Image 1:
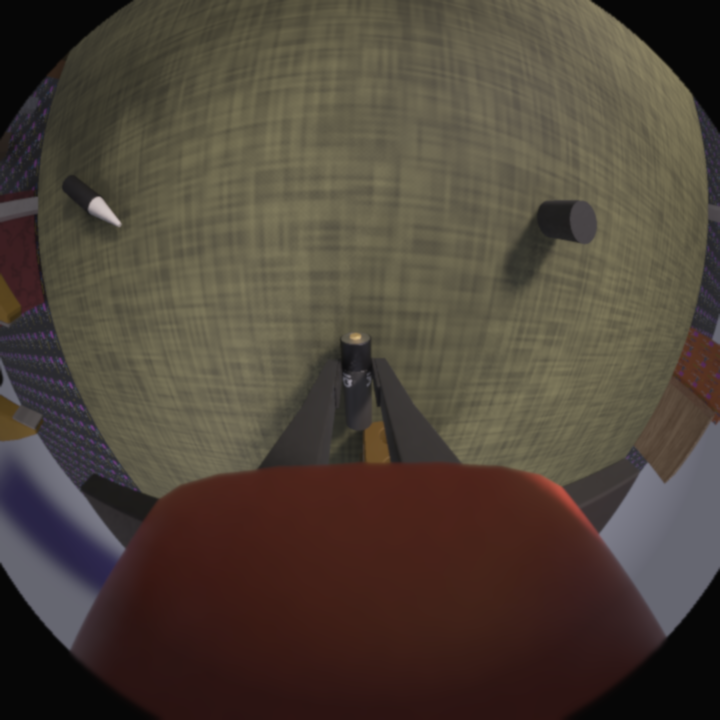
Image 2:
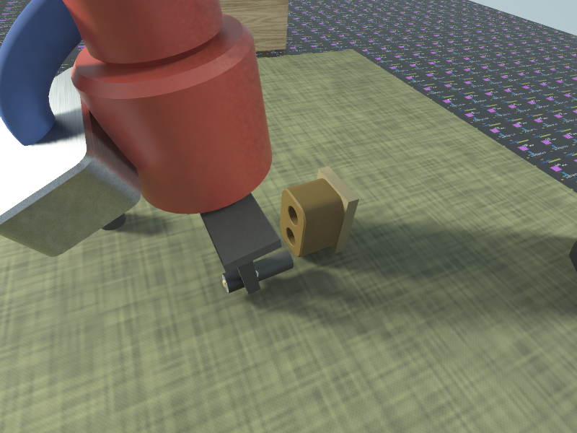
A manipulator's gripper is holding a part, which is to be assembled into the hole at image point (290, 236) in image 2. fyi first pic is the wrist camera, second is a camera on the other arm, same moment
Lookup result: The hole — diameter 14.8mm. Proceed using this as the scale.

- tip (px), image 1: [358, 422]
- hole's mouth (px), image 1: [392, 434]
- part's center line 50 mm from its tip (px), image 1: [355, 337]
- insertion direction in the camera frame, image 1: [0.01, 0.89, 0.45]
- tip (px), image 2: [289, 259]
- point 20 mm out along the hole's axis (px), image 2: [267, 244]
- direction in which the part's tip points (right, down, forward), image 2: [0.89, -0.29, 0.36]
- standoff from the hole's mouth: 1.06 cm
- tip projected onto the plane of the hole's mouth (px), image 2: [301, 254]
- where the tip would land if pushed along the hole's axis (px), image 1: [359, 435]
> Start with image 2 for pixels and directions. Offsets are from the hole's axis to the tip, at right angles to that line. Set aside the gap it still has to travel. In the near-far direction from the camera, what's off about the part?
It's too near the camera.
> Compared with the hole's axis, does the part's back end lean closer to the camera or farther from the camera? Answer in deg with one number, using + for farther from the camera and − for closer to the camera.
0
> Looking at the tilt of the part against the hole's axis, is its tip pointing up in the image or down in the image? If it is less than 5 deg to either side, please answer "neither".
neither
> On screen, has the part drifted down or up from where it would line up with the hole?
Down
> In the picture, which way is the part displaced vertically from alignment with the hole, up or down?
Down
